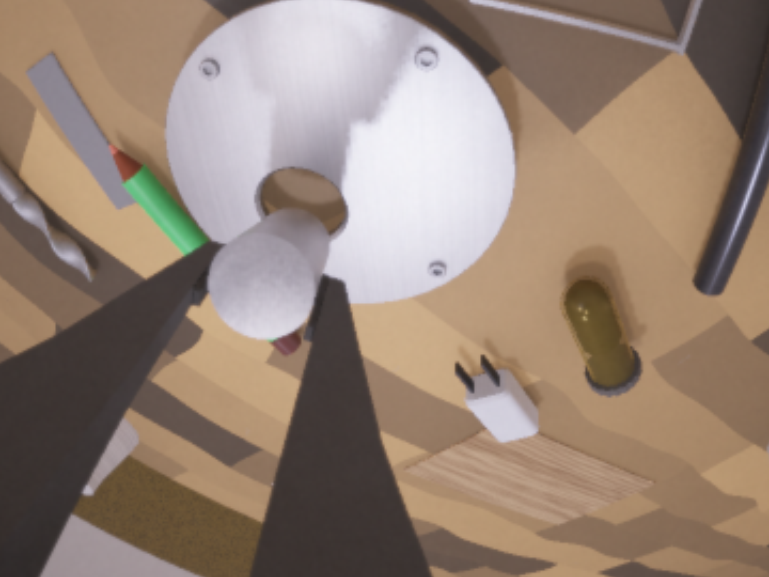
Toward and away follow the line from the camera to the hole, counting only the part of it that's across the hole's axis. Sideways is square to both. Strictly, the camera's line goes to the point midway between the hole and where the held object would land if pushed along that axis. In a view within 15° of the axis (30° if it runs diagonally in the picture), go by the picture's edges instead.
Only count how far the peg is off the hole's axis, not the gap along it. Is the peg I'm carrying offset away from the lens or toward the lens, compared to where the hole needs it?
It's offset away from the lens.
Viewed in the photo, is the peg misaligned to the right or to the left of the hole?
Right
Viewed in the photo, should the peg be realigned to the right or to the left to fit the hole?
Left
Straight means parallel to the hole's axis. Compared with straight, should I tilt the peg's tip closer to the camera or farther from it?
Closer to the camera.
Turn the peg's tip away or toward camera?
toward
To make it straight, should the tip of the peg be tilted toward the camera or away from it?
The tip should be tilted 32° toward the camera.
